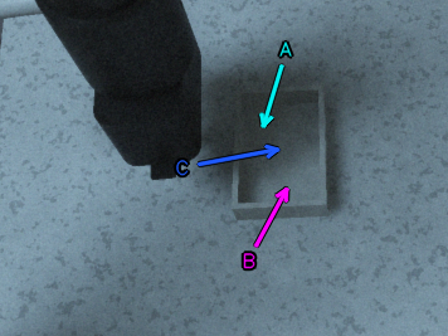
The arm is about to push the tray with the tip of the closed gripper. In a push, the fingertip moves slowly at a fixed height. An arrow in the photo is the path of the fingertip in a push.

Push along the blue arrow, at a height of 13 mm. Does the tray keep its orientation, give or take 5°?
Yes.
